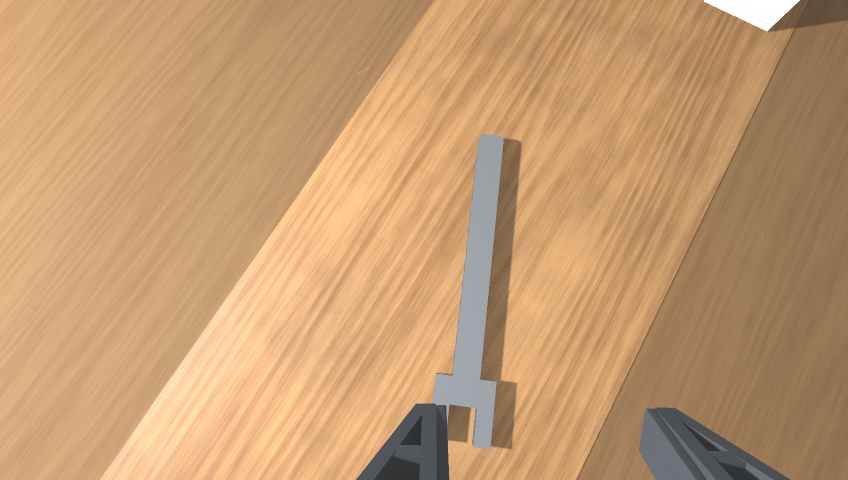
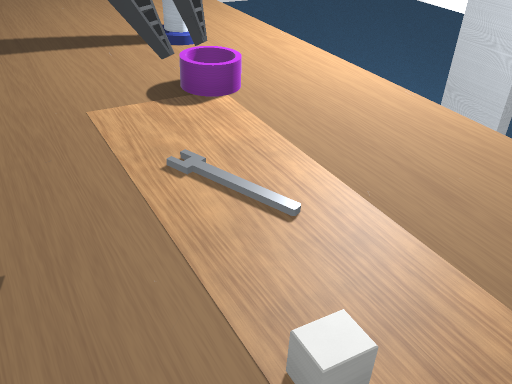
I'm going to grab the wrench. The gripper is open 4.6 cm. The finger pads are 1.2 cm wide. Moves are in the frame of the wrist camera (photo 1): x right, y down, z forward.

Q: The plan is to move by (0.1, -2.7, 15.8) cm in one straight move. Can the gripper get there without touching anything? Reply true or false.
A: false
